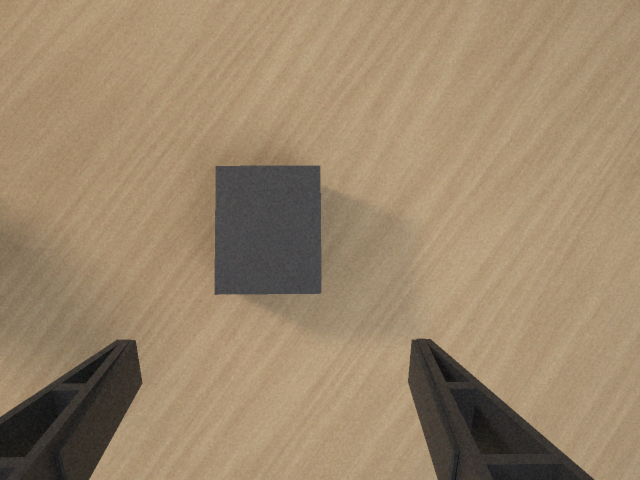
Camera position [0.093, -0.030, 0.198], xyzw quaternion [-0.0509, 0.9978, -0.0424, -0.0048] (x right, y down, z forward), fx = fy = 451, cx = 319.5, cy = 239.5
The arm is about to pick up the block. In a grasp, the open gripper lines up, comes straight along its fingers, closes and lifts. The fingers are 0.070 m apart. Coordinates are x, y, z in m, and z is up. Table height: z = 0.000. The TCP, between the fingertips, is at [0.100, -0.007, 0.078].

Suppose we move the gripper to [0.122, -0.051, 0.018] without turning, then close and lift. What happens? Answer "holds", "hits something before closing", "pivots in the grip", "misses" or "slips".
holds

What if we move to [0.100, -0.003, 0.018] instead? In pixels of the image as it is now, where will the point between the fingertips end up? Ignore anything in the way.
[287, 343]

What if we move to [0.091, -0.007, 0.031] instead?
[312, 340]

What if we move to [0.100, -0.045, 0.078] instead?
[290, 218]

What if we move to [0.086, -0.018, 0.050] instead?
[328, 315]

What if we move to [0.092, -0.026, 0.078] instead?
[313, 290]

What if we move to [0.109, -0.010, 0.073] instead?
[245, 345]

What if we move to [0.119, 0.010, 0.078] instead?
[194, 420]

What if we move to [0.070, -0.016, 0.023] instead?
[368, 319]
